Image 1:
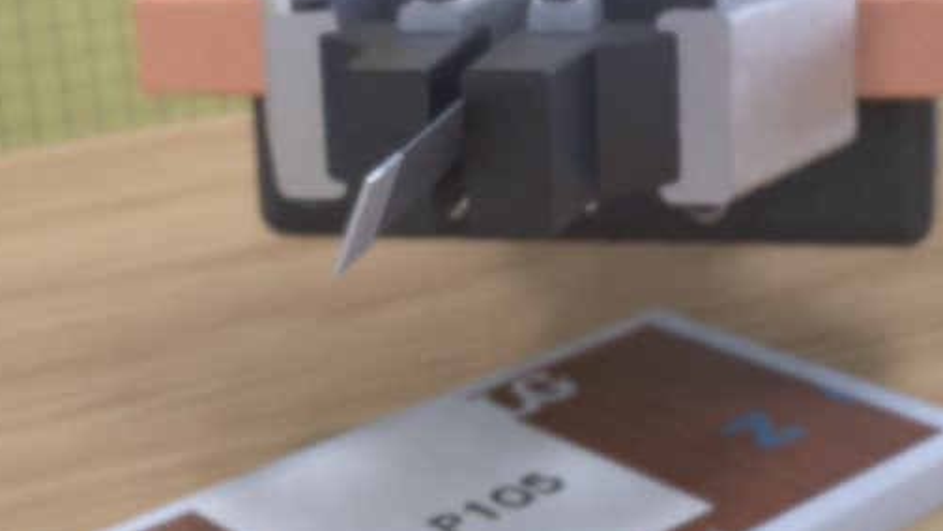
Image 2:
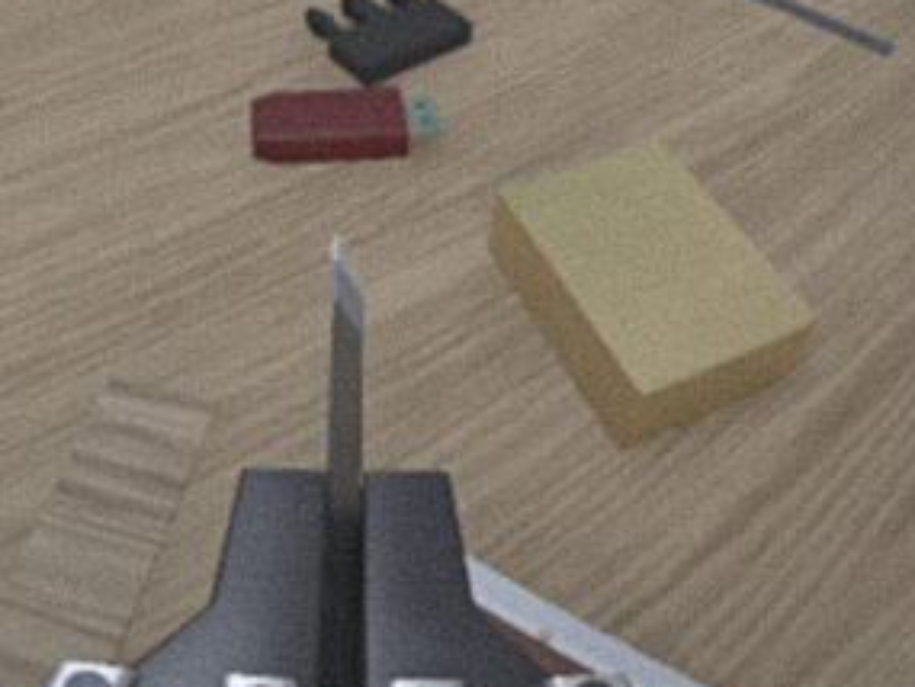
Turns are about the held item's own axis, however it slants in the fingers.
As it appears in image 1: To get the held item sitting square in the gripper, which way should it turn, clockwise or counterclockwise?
Counterclockwise
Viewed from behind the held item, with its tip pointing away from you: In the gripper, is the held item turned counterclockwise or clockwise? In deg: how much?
Counterclockwise, 23°
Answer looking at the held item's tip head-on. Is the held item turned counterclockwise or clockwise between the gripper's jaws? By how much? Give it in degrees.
Clockwise, 23°
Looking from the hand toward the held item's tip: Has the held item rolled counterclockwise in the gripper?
Yes
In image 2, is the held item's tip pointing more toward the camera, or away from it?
Away
